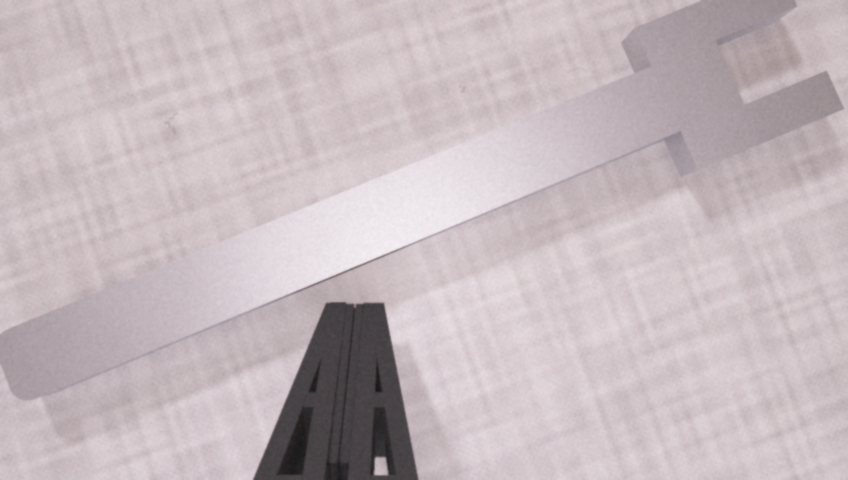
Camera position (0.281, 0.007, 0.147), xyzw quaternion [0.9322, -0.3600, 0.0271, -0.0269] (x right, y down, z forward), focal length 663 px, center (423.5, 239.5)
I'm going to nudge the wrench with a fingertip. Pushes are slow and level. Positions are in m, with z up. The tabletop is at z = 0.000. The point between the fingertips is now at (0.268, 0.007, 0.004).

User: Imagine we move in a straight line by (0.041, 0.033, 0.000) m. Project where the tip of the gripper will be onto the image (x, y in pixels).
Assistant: (395, 85)

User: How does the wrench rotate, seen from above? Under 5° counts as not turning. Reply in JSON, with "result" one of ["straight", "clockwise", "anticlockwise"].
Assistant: {"result": "clockwise"}
